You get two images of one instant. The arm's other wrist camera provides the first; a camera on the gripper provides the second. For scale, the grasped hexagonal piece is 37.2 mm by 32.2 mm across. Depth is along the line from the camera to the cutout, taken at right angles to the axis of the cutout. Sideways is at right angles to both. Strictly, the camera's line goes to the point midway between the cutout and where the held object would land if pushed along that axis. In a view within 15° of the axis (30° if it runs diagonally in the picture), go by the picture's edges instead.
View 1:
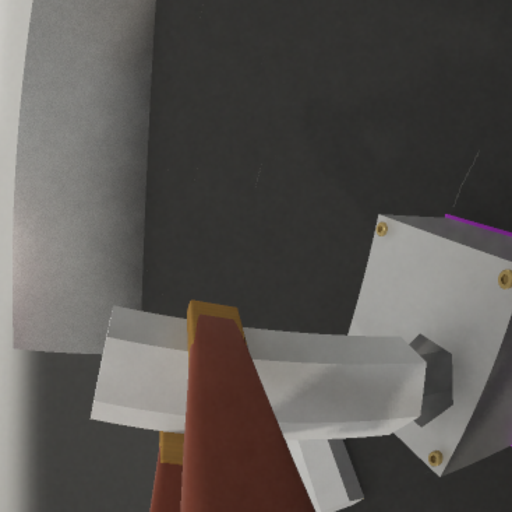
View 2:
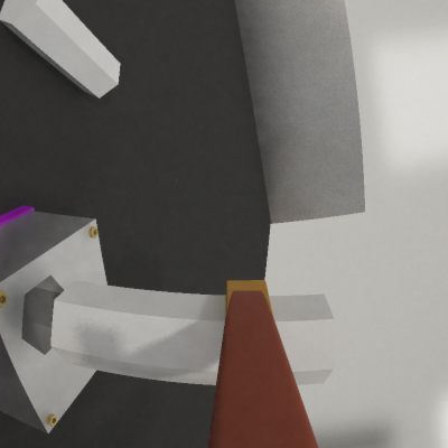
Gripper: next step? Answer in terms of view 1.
Swing the grasped hexagonal piece's back end 6.7 degrees toward the bottom of the picture and 4.0 degrees toward the viewer, pivoting on its leading end. Turn it 3.8 degrees anticlockwise, as seen from its back end. Then slide it straight in.
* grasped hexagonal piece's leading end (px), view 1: (396, 386)
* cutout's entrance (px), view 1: (421, 380)
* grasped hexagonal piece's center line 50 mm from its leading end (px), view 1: (266, 385)
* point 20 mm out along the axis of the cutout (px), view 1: (380, 389)
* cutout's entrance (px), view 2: (47, 315)
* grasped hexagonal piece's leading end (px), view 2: (70, 322)
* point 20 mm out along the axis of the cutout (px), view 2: (84, 326)
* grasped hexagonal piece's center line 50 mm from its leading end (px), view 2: (189, 339)
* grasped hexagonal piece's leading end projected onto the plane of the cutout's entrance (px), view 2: (47, 315)
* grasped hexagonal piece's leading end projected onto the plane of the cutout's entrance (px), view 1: (421, 380)
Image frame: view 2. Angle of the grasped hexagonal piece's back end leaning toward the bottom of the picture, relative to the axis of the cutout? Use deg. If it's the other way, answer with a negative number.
-2.9
